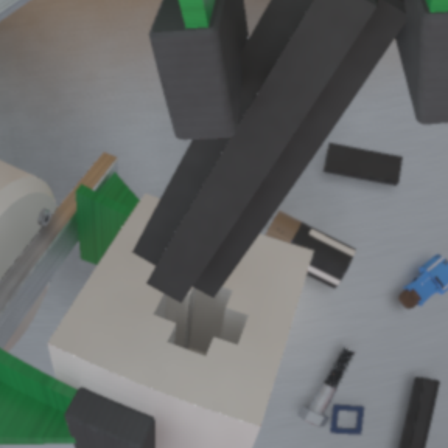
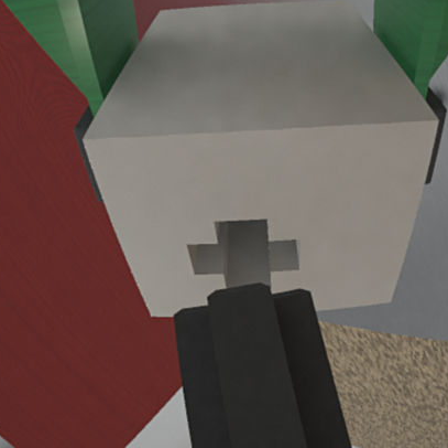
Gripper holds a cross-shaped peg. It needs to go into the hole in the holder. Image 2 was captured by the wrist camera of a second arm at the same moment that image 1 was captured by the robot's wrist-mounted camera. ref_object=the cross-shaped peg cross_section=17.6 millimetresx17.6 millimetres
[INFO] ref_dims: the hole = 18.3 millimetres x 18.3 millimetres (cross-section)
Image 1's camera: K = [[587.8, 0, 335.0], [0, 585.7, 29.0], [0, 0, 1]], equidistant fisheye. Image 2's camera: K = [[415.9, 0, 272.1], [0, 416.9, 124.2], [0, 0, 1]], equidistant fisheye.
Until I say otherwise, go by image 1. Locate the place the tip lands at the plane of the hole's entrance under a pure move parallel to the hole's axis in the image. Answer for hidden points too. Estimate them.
(173, 304)
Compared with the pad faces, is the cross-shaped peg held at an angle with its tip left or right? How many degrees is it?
33° left
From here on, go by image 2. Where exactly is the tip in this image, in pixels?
(242, 305)
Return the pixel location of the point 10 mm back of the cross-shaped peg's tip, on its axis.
(256, 376)
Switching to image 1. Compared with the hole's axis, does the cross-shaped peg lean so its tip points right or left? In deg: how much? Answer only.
17° left
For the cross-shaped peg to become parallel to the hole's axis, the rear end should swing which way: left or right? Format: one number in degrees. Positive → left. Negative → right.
17
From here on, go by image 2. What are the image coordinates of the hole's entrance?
(245, 258)
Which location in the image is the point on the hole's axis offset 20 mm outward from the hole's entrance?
(246, 368)
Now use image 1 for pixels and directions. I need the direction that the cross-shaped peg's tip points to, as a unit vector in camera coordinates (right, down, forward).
[-0.51, 0.80, 0.31]
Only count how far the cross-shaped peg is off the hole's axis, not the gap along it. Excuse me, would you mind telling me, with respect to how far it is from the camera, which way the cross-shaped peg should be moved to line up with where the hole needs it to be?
Nearer the camera
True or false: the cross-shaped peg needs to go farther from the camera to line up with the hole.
False
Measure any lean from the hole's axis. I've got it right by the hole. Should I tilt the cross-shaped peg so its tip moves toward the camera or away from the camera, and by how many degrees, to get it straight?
Tip away from the camera, 4°
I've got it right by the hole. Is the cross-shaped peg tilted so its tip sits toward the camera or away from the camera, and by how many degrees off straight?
Tip toward the camera, 4°
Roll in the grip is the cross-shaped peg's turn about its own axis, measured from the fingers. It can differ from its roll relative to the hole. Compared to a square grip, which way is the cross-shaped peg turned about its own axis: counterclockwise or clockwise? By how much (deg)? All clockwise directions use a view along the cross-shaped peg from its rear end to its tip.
10° clockwise
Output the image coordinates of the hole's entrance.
(201, 315)
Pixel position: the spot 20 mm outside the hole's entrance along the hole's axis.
(210, 257)
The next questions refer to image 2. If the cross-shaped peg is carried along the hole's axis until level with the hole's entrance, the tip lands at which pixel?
(242, 233)
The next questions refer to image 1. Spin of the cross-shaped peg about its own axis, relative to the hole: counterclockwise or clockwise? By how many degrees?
1° counterclockwise
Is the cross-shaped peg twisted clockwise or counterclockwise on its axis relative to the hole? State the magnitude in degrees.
1° counterclockwise
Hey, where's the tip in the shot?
(176, 267)
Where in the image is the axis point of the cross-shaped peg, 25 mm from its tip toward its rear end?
(230, 180)
